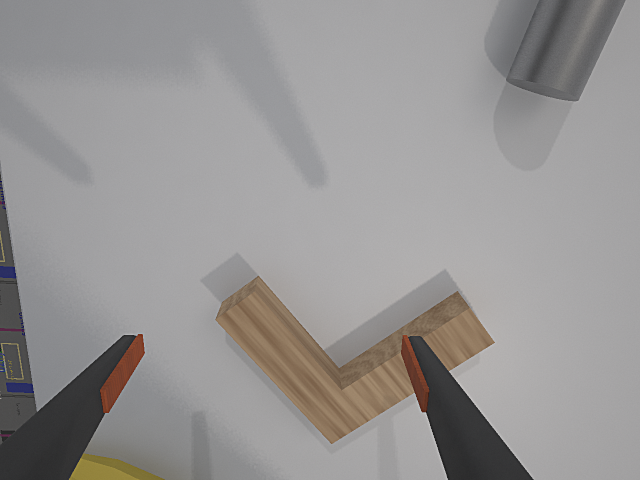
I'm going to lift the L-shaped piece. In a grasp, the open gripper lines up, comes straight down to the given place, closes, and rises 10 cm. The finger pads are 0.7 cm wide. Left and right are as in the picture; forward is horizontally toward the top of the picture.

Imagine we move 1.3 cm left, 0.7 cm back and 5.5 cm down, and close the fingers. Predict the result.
A finger catches its edge, and pushes it aside.
